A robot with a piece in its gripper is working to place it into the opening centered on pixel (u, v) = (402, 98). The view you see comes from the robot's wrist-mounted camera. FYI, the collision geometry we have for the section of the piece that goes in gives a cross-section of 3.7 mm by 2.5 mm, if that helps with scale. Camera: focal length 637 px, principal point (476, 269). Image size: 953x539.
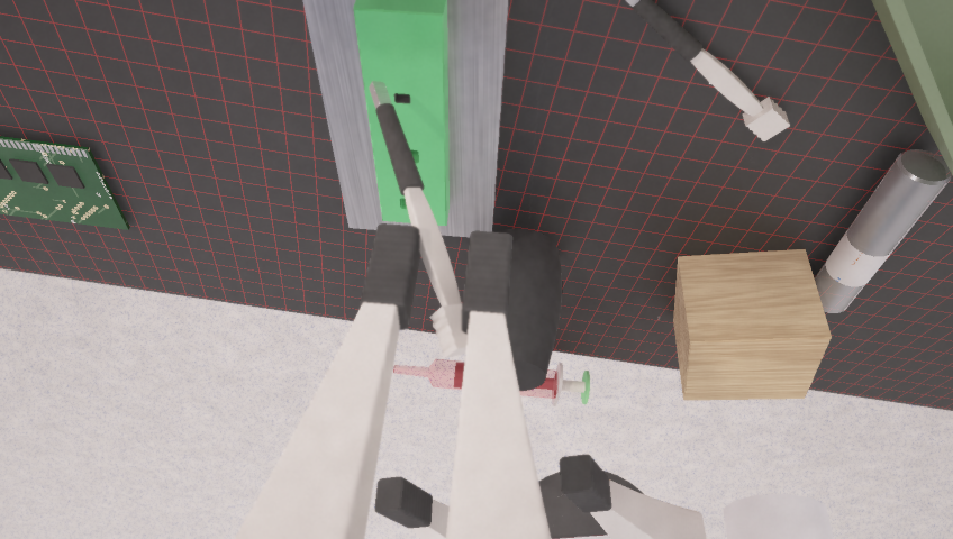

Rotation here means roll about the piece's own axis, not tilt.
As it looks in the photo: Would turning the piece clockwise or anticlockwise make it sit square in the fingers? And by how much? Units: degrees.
32.2° anticlockwise
